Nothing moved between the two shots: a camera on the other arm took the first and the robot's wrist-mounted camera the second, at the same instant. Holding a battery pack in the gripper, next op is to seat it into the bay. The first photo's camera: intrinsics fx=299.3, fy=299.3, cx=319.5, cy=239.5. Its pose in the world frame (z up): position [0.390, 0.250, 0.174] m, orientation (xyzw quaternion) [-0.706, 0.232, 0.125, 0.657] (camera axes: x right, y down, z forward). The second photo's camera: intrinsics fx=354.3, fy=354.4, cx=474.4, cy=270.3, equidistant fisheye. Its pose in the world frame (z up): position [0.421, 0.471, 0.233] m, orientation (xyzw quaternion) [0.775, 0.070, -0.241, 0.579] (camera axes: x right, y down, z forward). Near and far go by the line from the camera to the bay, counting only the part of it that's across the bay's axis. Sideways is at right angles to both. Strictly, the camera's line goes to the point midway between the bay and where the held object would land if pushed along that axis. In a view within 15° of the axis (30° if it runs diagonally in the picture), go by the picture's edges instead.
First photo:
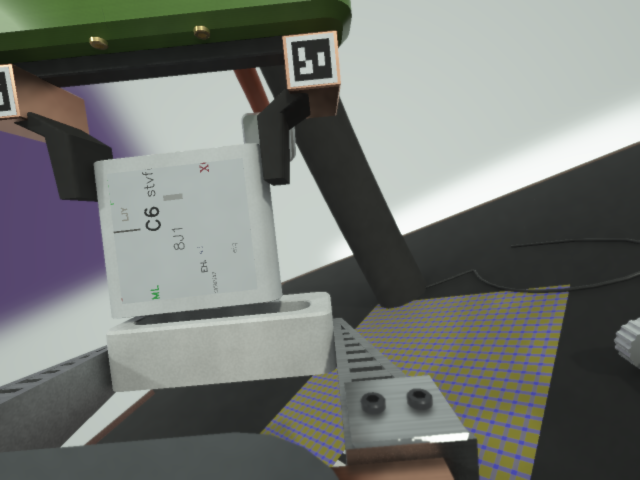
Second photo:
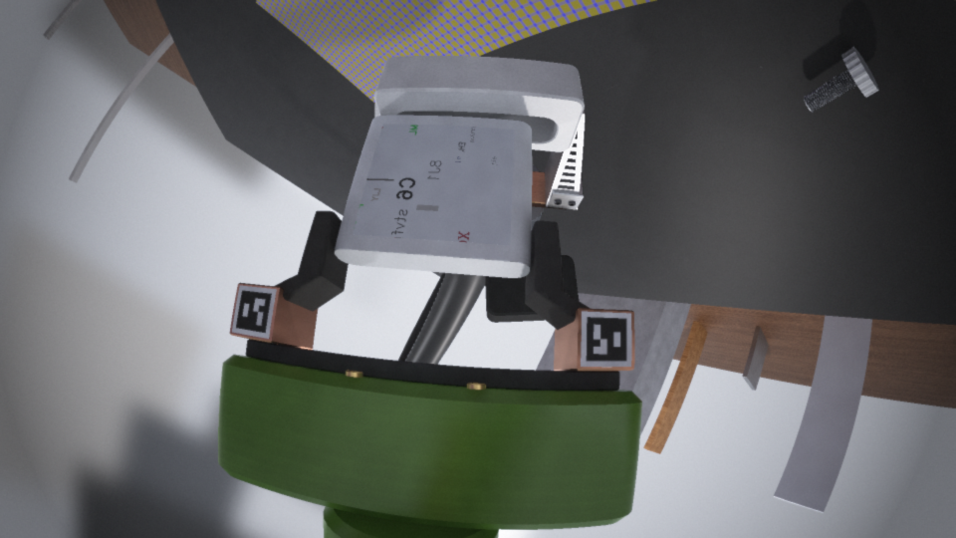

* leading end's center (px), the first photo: (199, 306)
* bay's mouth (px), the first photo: (225, 311)
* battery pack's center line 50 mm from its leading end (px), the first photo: (184, 174)
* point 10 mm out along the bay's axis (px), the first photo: (222, 285)
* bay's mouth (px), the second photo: (475, 126)
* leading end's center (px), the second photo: (450, 128)
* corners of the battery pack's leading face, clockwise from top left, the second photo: (368, 115), (533, 121), (528, 146), (376, 138)
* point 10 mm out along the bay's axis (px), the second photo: (473, 145)
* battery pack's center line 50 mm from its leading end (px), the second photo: (431, 244)
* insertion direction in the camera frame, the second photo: [0.07, -0.95, 0.31]
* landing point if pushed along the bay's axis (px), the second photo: (450, 123)
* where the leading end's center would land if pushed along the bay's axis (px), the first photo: (200, 312)

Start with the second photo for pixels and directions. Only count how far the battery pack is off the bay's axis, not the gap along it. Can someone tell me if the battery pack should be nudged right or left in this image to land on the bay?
It should be nudged right.

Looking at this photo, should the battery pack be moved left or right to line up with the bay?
It should be moved right.

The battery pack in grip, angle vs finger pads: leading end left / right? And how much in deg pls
right, 1 deg

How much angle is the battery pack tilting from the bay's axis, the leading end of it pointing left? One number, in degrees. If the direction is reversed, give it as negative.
-1

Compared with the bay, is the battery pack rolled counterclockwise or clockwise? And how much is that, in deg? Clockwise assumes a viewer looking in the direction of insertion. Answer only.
0 deg

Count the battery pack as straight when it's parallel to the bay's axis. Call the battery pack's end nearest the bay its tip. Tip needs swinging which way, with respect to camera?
Toward the camera.

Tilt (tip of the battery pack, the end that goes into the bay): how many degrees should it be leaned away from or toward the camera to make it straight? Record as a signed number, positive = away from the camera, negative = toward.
-2°
